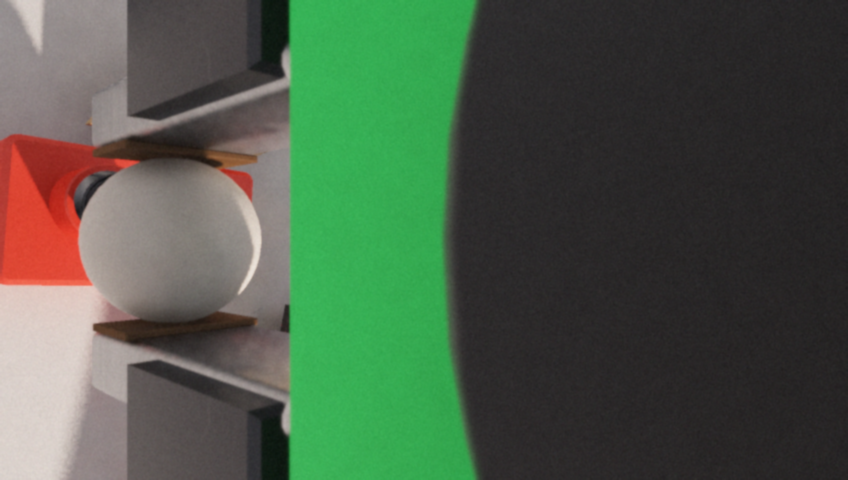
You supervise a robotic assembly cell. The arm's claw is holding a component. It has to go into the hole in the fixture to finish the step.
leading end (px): (115, 203)
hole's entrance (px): (110, 203)
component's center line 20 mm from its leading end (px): (150, 224)
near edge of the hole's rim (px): (74, 207)
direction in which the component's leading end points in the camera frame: [-0.71, -0.26, 0.65]
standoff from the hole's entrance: 3.0 mm
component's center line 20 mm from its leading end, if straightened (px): (151, 198)
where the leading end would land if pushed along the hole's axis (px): (110, 203)
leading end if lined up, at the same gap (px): (115, 202)

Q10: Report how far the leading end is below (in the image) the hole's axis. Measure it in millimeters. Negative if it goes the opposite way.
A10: 0.1

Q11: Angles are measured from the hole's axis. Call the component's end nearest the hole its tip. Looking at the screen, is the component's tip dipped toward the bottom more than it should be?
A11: No
